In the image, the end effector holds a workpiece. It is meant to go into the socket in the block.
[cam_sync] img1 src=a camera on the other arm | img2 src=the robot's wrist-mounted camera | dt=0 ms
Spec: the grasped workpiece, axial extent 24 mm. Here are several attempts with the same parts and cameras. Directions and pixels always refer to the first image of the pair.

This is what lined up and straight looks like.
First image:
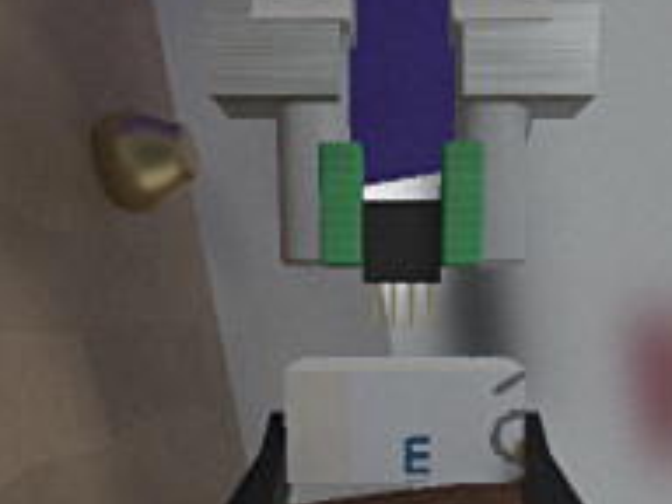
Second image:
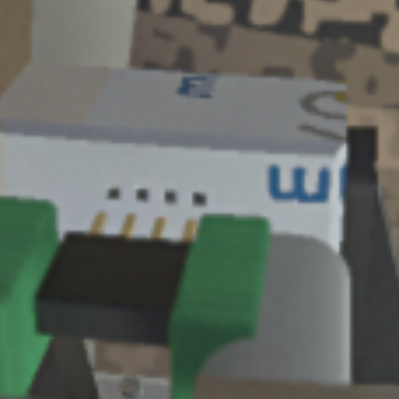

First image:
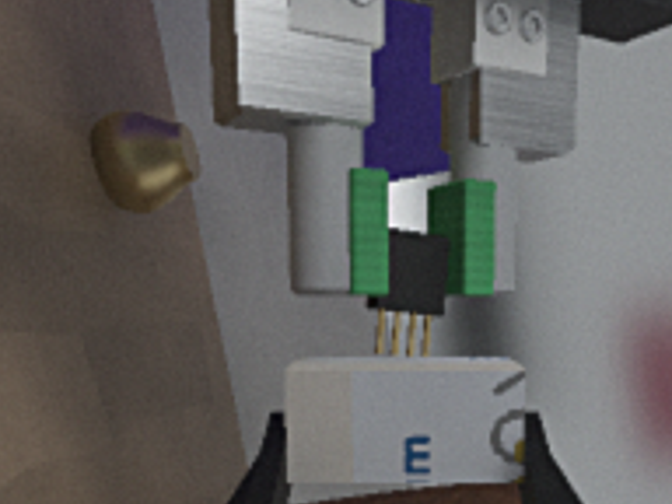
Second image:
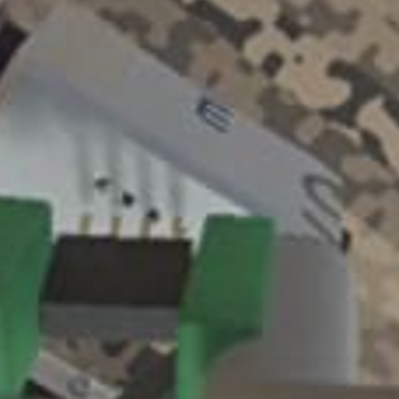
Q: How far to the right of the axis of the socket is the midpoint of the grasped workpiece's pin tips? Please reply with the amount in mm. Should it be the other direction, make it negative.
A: 0
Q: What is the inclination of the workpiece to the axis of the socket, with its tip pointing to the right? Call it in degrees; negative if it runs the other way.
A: -4
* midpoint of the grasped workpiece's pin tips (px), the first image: [402, 355]
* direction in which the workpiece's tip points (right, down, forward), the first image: [-0.08, 0.99, 0.11]
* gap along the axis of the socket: 1 mm

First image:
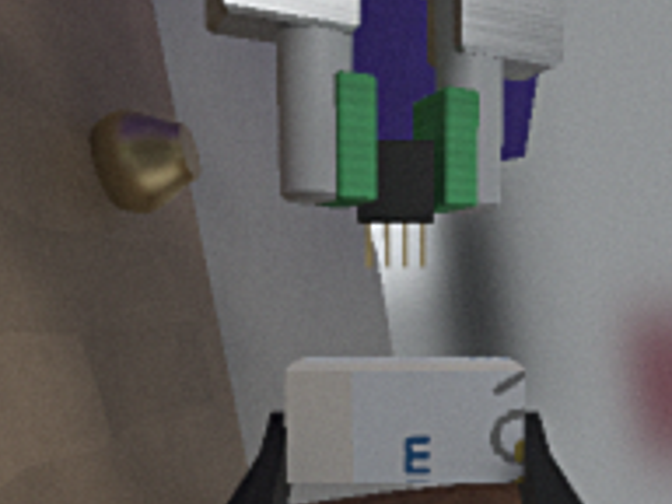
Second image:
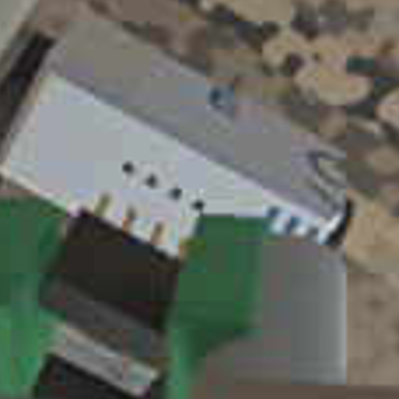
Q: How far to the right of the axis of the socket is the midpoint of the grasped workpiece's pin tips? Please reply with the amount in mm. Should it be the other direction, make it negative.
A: -1
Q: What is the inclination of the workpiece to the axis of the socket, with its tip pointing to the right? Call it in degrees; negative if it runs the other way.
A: 0
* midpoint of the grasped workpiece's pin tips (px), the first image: [395, 267]
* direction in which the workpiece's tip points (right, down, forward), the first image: [0.00, 0.99, 0.17]
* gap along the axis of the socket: 18 mm

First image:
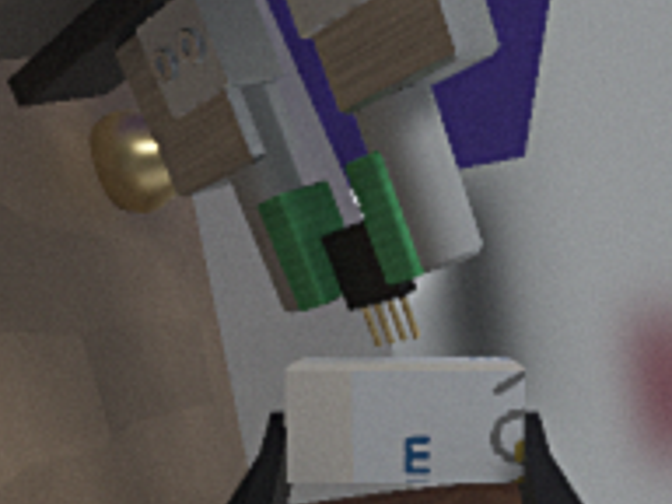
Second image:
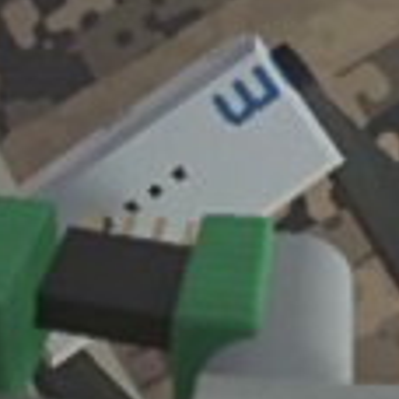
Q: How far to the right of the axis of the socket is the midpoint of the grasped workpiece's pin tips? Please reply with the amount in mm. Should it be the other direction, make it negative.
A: -1
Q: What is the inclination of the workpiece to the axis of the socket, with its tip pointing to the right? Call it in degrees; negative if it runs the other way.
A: 20
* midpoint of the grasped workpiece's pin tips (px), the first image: [397, 341]
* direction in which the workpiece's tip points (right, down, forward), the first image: [0.35, 0.89, 0.28]
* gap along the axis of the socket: 3 mm

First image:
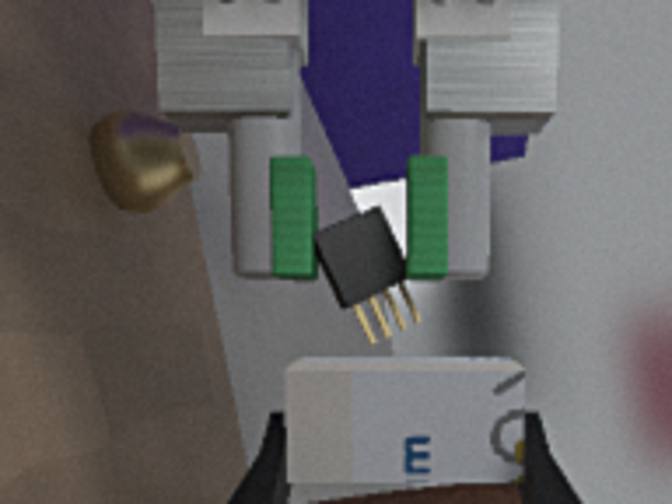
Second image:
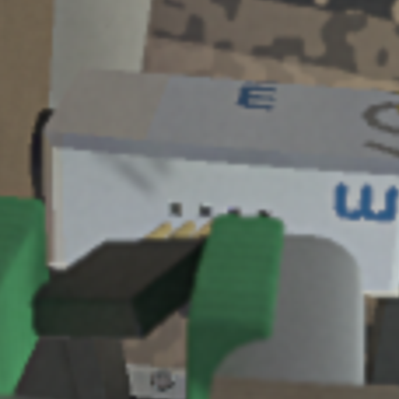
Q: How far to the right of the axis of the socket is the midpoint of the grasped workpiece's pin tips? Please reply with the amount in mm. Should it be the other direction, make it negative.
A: -1
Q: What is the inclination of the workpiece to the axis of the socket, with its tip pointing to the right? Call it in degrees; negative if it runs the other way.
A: 25
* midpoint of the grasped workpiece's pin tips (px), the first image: [396, 332]
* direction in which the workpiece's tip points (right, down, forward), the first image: [0.43, 0.89, 0.18]
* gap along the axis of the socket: 5 mm

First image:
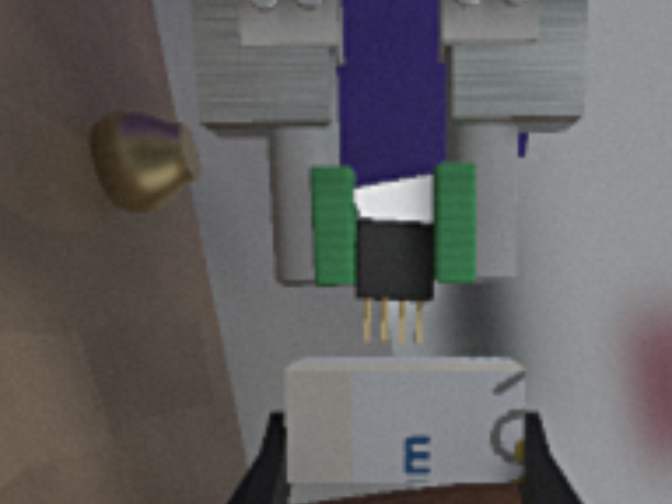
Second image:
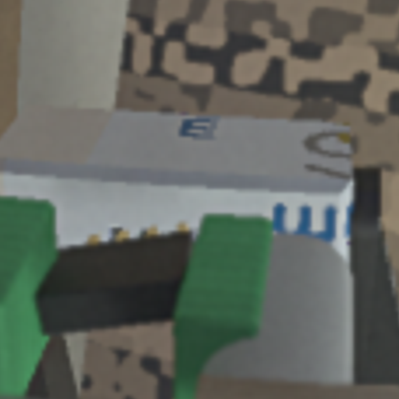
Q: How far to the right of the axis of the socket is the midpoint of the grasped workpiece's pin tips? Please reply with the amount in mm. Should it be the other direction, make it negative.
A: -2
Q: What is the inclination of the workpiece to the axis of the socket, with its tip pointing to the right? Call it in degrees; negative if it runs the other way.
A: -2
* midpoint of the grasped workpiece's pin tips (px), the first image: [392, 342]
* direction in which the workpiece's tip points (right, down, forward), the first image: [-0.03, 1.00, 0.08]
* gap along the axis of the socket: 3 mm
